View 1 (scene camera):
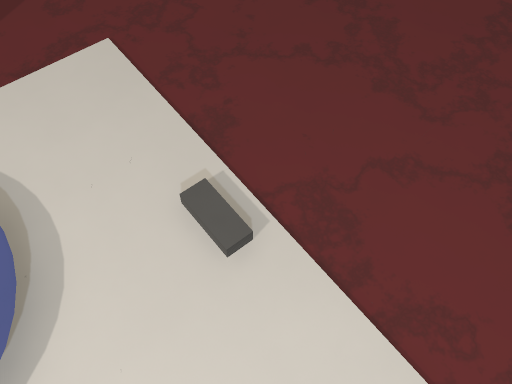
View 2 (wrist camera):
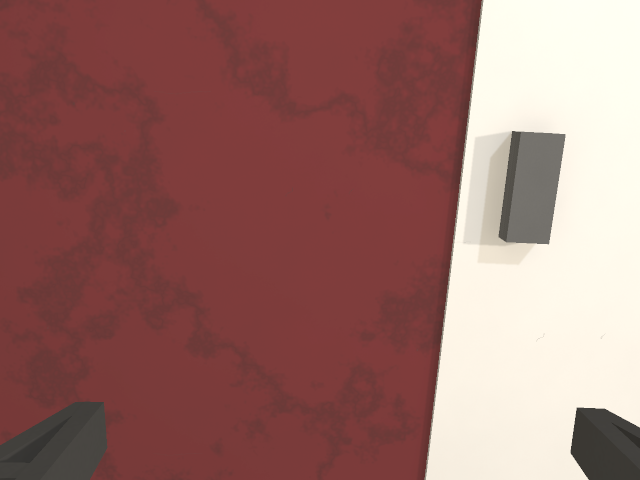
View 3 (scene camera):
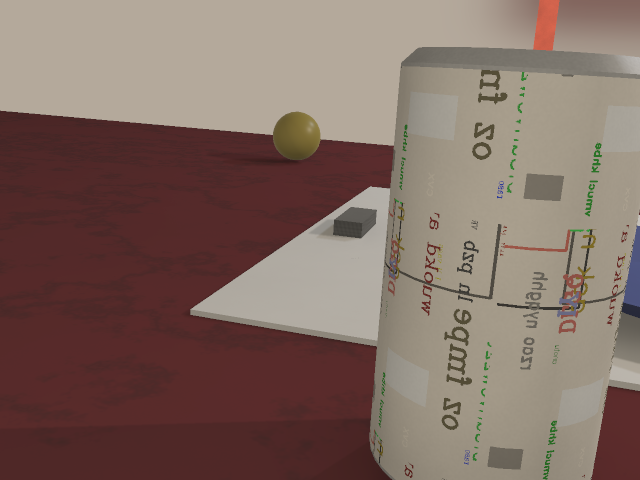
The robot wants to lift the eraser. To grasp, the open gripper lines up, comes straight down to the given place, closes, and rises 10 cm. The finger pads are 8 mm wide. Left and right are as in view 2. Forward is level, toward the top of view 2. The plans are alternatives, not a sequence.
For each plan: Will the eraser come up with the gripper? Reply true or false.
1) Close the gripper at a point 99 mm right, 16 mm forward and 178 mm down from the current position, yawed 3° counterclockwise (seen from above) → true
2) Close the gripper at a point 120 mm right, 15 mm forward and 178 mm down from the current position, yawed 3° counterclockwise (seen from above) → true
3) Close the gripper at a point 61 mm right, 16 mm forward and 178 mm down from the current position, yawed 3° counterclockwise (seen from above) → false
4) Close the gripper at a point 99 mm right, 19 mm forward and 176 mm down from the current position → true
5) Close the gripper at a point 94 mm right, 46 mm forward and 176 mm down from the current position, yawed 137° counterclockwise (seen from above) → false
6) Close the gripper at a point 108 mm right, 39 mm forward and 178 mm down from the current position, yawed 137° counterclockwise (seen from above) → false
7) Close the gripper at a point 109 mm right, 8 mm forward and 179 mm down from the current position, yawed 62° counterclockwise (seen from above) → false
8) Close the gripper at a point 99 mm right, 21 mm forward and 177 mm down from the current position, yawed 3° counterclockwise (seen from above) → true
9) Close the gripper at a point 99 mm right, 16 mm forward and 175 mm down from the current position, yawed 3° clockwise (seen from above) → true
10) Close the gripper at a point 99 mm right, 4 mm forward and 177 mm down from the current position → true
